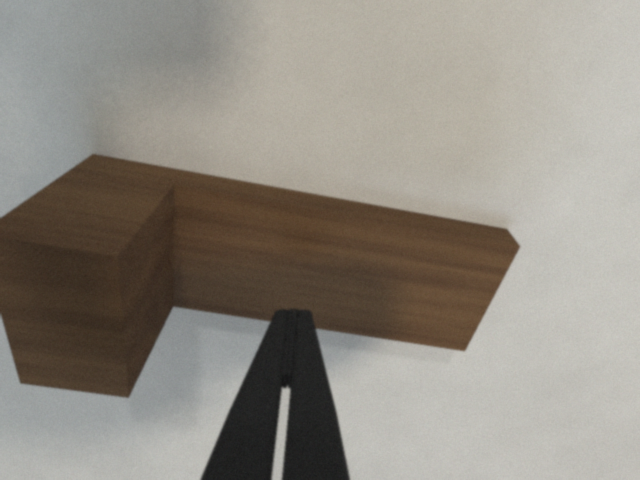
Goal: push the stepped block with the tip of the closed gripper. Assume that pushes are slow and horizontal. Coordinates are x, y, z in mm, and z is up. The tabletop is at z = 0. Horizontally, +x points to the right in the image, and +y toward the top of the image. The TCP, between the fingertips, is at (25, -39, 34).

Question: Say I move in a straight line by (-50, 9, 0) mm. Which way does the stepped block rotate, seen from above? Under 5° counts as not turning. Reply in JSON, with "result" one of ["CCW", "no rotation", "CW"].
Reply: {"result": "no rotation"}
